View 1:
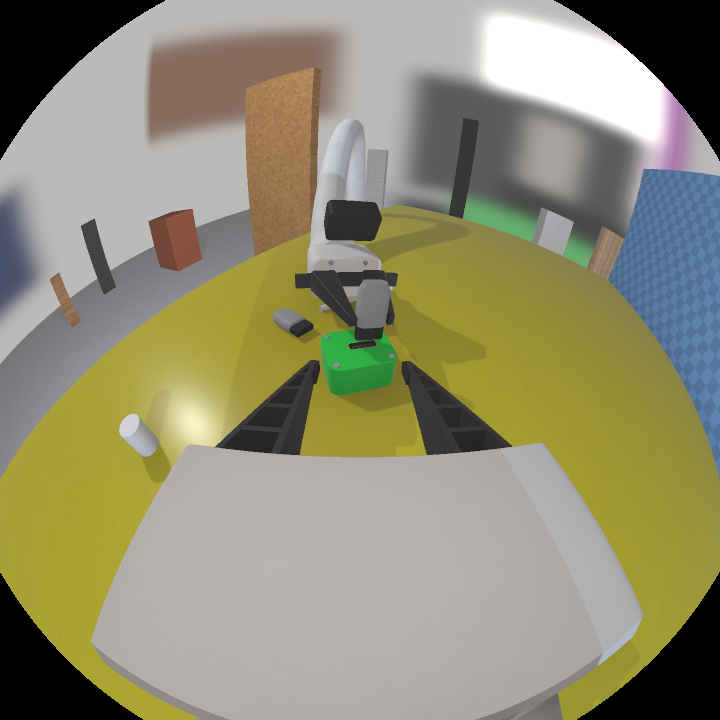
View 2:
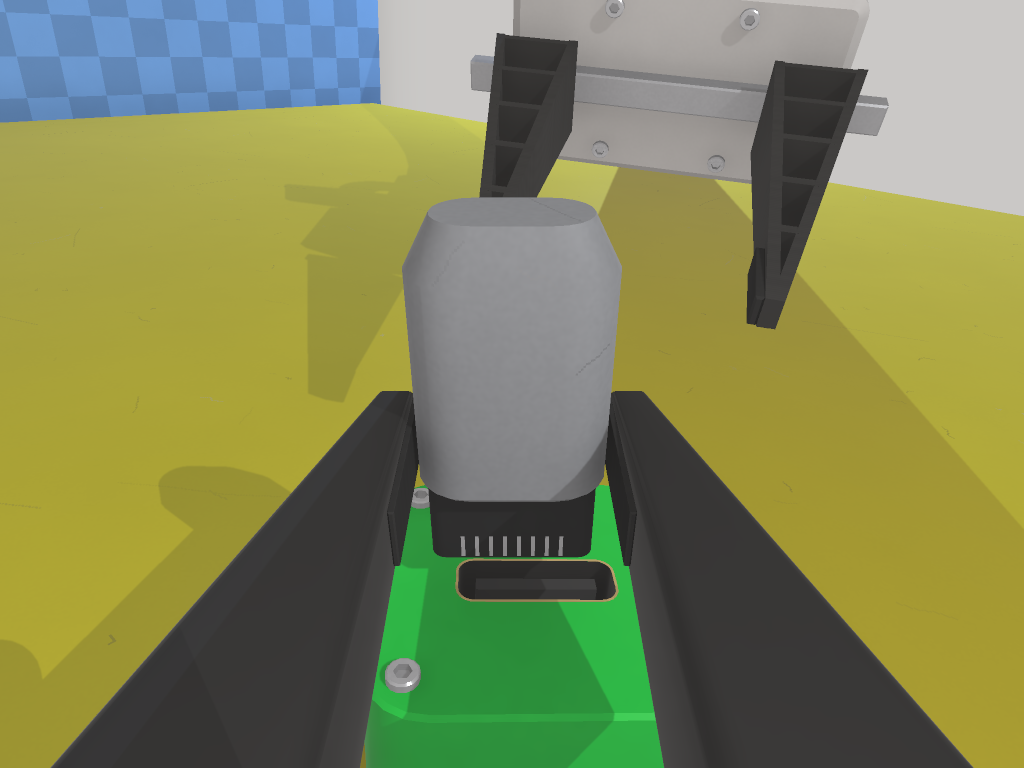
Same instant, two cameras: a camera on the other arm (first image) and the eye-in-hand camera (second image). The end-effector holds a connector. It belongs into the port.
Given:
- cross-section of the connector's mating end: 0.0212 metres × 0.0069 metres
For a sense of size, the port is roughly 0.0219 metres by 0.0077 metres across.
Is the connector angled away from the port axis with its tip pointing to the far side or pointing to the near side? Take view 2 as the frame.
far side

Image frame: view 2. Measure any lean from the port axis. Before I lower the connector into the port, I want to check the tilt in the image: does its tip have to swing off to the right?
No
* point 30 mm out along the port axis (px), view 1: [365, 312]

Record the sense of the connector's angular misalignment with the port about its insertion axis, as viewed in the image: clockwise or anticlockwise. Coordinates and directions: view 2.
clockwise

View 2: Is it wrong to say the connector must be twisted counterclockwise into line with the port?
No
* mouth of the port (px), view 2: [536, 579]
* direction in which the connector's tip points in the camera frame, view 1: [-0.09, 0.77, 0.64]
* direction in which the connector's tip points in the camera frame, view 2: [0.00, 0.85, 0.52]
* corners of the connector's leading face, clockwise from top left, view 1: [353, 335], [379, 334], [382, 339], [355, 341]
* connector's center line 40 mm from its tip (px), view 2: [511, 262]
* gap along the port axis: 6.7 mm
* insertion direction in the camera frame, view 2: [-0.05, 0.89, 0.46]
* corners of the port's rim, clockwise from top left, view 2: [458, 560], [608, 561], [618, 600], [457, 599]
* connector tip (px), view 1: [368, 337]
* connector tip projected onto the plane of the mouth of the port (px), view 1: [367, 344]
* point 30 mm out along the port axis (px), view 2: [554, 391]
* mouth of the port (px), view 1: [362, 344]
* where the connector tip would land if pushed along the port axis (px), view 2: [509, 577]
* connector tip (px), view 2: [511, 539]

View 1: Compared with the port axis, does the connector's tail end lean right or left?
right

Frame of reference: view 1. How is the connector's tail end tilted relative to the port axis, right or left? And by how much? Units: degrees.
right, 2°
